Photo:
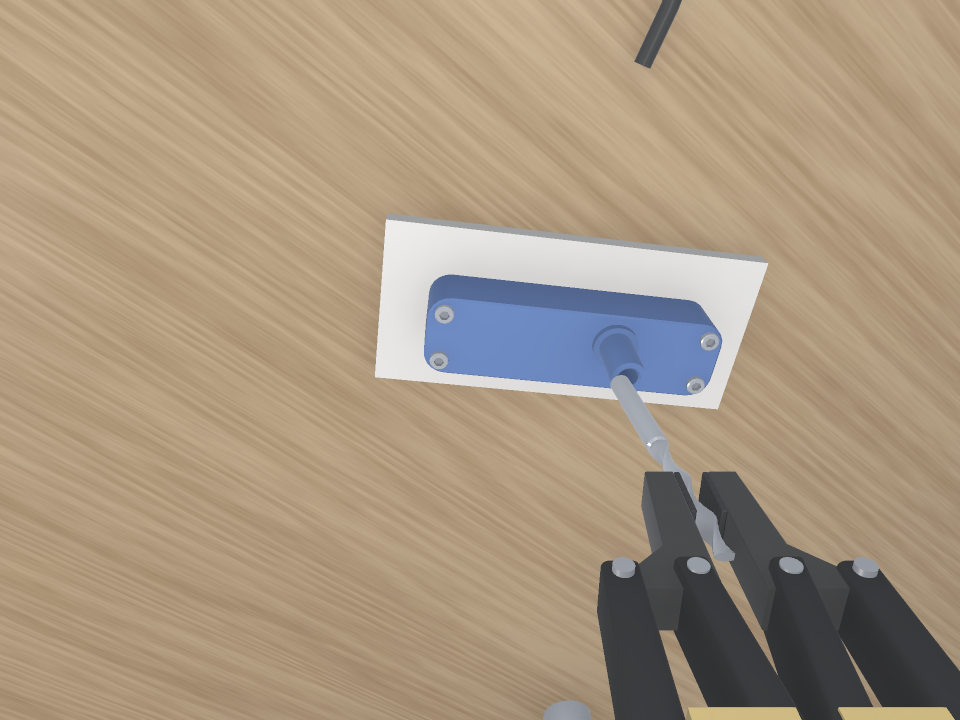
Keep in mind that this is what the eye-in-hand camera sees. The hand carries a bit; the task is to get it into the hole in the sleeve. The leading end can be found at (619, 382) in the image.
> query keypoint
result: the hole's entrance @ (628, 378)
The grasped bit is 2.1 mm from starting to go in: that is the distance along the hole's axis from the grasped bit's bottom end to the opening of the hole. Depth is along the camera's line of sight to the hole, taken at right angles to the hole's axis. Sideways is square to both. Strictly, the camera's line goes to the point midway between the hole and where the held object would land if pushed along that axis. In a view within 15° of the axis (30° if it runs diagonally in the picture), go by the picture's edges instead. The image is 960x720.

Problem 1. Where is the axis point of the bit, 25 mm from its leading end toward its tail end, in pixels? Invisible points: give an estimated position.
(646, 427)
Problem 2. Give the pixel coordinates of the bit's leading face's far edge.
(621, 388)
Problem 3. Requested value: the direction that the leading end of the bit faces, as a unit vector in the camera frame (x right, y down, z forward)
[-0.15, -0.49, 0.86]
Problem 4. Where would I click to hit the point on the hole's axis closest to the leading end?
(630, 381)
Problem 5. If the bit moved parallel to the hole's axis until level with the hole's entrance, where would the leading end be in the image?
(617, 379)
